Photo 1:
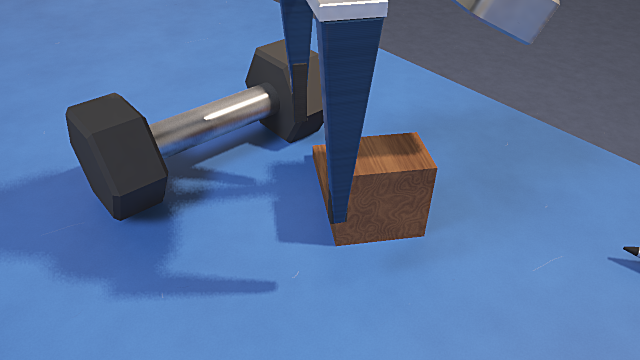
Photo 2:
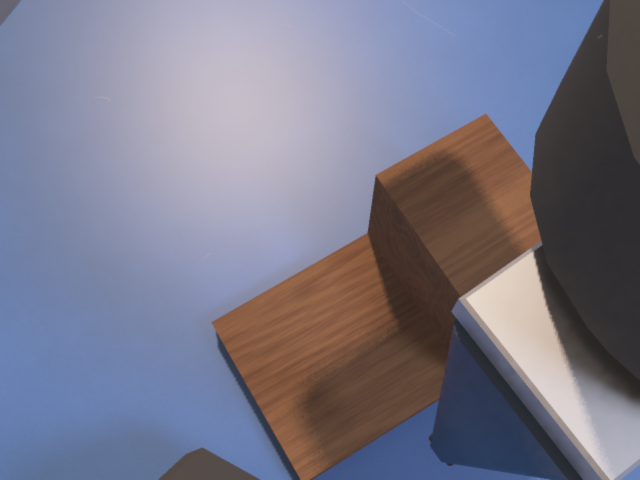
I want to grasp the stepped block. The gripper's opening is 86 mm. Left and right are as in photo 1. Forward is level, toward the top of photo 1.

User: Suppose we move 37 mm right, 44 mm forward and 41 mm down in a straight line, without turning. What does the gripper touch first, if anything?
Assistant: The stepped block
